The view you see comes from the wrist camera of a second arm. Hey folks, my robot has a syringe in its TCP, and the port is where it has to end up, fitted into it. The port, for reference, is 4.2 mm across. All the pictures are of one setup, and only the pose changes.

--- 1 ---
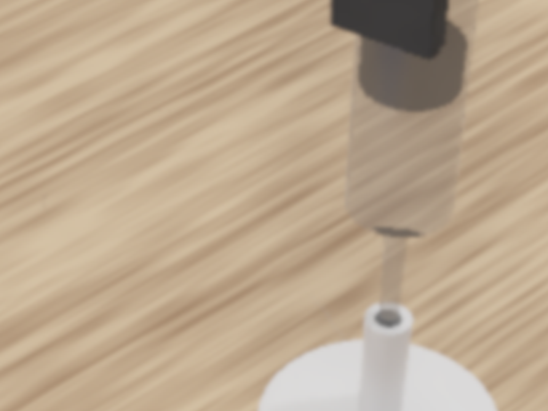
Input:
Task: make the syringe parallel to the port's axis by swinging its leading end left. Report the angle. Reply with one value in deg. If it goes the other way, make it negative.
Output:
0
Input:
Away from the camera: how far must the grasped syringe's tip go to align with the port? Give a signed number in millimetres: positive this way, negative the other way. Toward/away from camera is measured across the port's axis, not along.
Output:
0
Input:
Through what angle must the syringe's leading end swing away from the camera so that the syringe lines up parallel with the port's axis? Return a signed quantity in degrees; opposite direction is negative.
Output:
0
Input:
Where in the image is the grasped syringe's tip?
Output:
(389, 313)
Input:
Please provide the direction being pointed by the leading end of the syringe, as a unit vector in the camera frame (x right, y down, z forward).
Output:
[-0.05, 0.64, 0.77]

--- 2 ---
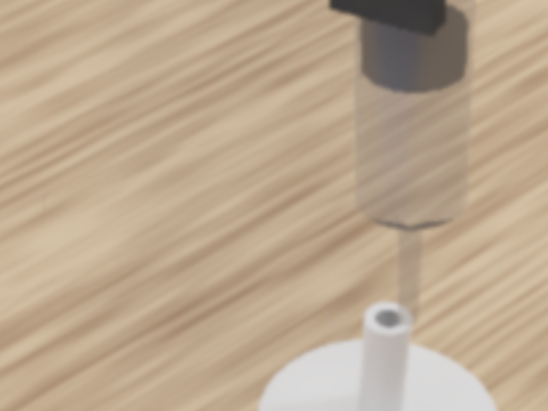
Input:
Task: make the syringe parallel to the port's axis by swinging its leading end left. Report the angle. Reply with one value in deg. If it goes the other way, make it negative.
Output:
4
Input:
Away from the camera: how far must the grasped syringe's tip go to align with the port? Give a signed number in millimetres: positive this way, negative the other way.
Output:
5
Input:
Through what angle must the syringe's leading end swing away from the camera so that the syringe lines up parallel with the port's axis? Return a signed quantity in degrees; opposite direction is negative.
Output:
5
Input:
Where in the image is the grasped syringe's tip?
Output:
(408, 320)
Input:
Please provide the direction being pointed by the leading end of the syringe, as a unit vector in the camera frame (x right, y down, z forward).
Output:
[0.01, 0.71, 0.71]

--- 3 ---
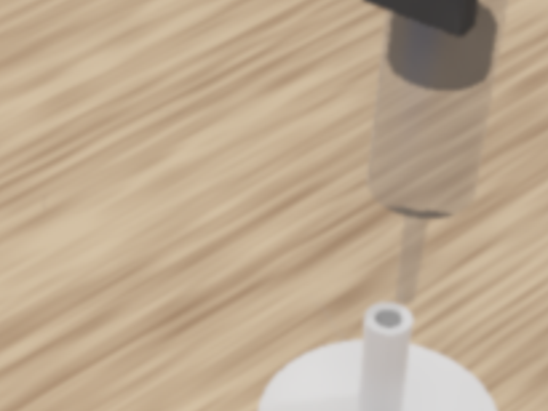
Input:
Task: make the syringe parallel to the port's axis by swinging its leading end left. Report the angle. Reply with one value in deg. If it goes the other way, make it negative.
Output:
-2
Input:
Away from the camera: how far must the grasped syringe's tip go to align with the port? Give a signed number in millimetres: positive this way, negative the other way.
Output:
-2
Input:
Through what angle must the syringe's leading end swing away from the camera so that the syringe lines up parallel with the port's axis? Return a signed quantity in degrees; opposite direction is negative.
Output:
1
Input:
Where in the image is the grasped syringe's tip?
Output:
(405, 297)
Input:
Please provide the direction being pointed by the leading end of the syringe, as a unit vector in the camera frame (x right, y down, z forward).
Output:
[-0.09, 0.65, 0.76]

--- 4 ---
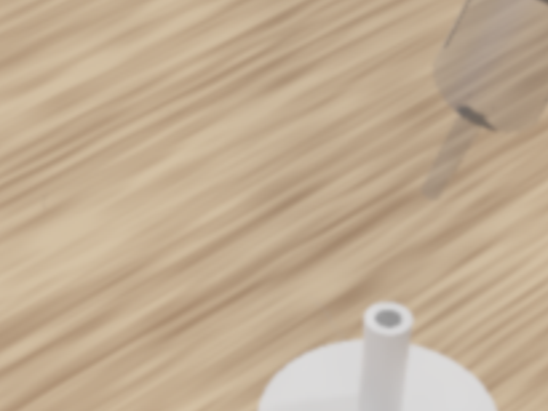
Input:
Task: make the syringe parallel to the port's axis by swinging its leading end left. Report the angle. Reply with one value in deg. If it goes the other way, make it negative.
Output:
-17
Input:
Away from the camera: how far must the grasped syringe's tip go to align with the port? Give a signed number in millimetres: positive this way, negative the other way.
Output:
2
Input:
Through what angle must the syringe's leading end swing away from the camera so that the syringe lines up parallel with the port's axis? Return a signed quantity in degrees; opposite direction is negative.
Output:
-8
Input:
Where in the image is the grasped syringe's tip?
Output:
(430, 192)
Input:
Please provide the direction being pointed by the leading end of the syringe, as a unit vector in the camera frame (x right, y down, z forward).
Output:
[-0.33, 0.48, 0.81]

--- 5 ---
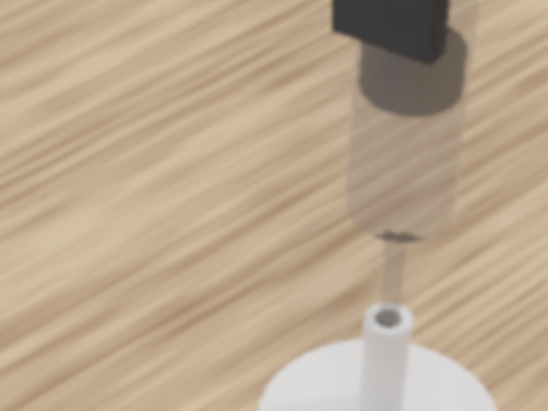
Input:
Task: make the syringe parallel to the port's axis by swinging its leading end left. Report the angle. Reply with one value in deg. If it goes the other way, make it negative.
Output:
0
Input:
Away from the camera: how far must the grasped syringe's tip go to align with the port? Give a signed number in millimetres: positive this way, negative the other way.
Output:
0
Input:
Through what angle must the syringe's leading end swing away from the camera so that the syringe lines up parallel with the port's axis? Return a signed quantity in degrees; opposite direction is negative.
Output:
0
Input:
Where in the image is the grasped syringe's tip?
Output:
(389, 317)
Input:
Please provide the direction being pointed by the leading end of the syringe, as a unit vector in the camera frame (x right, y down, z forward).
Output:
[-0.06, 0.64, 0.77]

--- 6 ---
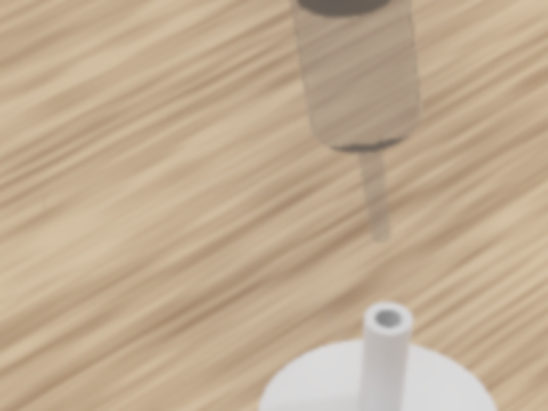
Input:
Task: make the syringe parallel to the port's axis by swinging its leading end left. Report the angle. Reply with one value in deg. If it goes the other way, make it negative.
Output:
10
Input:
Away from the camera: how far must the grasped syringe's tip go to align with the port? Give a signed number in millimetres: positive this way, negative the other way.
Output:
-2
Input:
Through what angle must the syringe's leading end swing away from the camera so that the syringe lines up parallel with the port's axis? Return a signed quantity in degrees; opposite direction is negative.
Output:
-1
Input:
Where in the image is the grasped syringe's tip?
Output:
(381, 236)
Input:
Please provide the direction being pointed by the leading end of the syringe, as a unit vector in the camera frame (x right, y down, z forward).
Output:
[0.12, 0.63, 0.77]

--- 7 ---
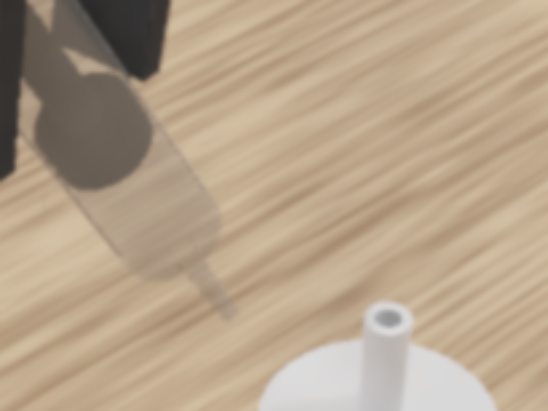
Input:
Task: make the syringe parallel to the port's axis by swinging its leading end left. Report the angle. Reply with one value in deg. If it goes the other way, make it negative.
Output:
23
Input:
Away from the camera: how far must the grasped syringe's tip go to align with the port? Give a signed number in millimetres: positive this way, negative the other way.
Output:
2
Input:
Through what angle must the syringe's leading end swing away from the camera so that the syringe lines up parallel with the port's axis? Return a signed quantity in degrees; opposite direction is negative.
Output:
-16
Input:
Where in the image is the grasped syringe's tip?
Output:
(229, 313)
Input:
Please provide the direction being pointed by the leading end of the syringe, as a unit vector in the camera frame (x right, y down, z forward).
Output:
[0.34, 0.39, 0.85]

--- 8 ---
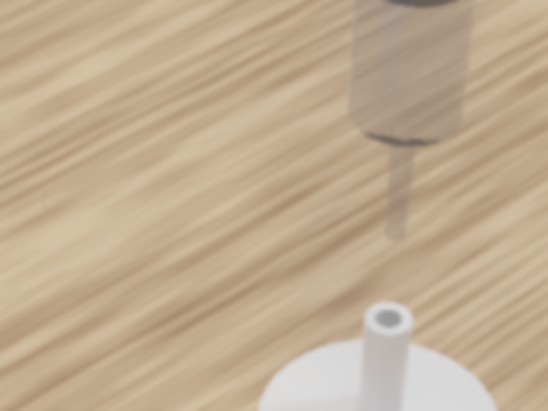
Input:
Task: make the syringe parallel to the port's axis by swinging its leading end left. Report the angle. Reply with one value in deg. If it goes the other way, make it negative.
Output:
0
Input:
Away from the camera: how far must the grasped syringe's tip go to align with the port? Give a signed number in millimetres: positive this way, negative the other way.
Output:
0
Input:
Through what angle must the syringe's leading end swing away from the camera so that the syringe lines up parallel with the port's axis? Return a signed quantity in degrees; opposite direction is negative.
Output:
0
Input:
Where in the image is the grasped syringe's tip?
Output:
(395, 234)
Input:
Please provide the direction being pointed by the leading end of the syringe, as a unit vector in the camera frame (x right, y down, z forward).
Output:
[-0.05, 0.65, 0.76]
